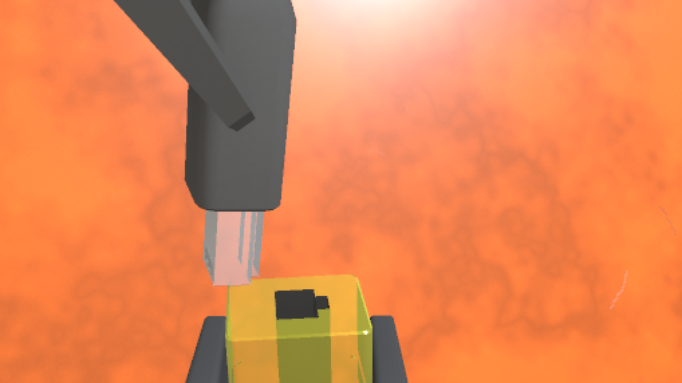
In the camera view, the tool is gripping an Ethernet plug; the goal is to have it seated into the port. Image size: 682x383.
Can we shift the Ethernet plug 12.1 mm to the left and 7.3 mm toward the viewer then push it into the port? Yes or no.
No. That move goes the wrong way. Tilt the Ethernet plug's rear end 7° to the left, pivoting on its leading end. Roll it 12° clockwise, as seen from its rear end. Shift the Ethernet plug 12.1 mm to the right and 7.3 mm toward the viewer. Then push it straight in.
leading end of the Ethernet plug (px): (226, 272)
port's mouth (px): (295, 303)
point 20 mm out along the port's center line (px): (291, 195)
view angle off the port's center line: 65°
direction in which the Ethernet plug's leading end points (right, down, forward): [-0.10, 0.89, 0.44]
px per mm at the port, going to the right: 5.7
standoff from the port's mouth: 3.7 mm
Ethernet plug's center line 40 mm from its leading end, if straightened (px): (209, 45)
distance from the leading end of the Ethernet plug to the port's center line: 14.1 mm
